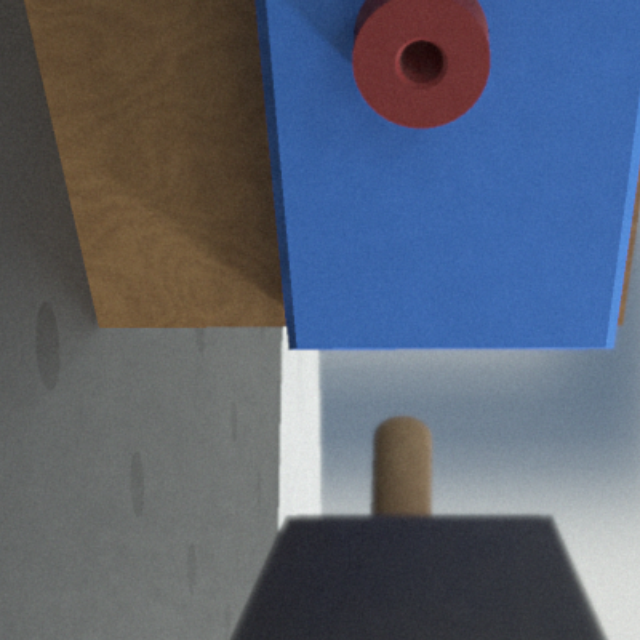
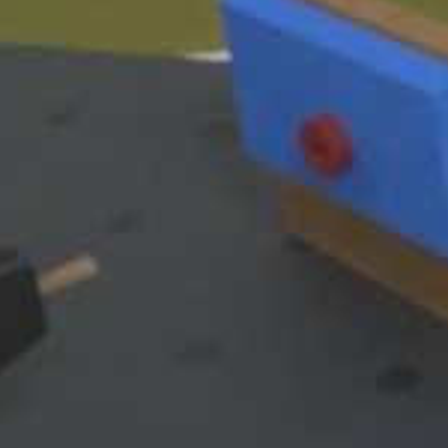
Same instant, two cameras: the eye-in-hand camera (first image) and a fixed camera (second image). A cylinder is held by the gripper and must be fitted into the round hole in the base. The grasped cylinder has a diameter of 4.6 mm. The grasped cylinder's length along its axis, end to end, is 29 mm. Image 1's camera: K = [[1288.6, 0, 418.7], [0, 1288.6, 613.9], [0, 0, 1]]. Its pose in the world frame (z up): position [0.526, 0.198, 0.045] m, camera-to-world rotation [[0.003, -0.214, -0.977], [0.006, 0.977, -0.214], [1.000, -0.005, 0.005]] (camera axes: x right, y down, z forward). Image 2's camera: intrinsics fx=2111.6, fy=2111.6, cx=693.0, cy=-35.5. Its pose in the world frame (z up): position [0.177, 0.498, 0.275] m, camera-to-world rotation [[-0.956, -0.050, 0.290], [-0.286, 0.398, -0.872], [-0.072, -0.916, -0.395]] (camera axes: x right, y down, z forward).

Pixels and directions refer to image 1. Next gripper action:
Tilt the cylinder's back end 2.1° to the far side, pivoting on its tip. Shift the cylinder 2 mm right. Then push it straight in.

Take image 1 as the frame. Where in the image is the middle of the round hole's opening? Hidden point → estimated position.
(421, 64)

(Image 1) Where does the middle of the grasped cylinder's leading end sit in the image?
(402, 438)

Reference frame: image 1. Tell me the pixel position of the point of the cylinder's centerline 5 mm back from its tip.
(401, 481)

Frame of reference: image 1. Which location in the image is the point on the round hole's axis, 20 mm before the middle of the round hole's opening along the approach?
(423, 161)

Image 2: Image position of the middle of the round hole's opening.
(316, 150)

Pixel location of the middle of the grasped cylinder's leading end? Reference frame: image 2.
(91, 265)

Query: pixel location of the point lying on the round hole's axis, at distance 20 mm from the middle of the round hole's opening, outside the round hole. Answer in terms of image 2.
(245, 184)

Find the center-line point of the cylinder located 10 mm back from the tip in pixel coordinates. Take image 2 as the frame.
(49, 284)

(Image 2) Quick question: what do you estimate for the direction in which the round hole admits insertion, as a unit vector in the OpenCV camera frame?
[0.71, -0.33, 0.63]

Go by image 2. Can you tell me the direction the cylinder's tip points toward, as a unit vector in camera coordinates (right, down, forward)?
[0.73, -0.32, 0.60]

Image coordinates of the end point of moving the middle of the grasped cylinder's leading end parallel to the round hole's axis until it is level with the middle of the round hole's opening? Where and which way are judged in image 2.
(319, 158)

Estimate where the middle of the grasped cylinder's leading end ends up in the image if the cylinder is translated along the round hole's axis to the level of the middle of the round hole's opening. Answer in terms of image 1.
(403, 68)
